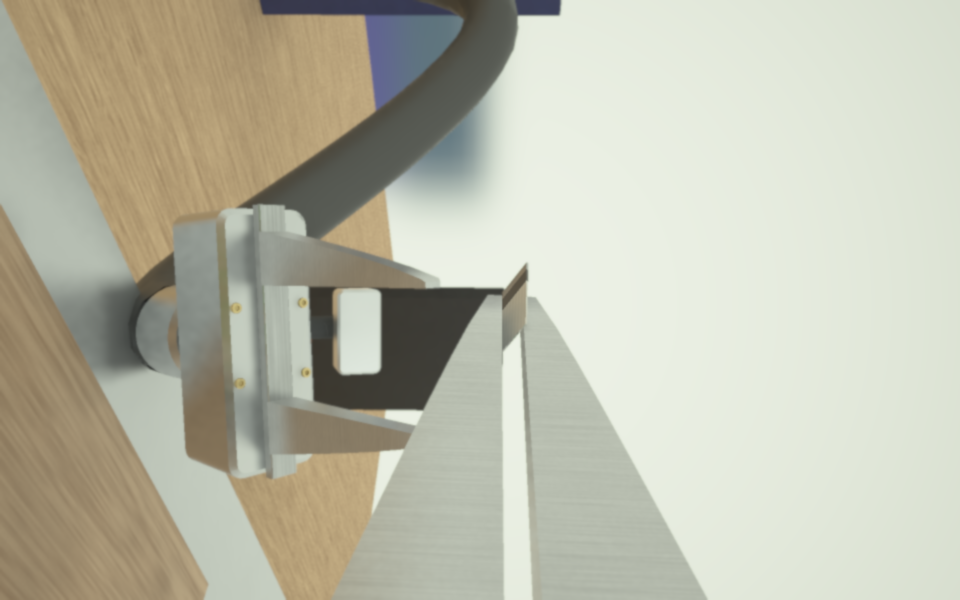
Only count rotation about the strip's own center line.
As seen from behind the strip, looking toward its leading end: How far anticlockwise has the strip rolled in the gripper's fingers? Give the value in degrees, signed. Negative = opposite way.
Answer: -32
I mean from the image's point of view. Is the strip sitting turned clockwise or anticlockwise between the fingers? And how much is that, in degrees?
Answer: 32° clockwise
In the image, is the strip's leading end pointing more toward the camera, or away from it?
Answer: away
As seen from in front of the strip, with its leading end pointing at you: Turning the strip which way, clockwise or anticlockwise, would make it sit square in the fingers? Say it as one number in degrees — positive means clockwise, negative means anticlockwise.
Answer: 32
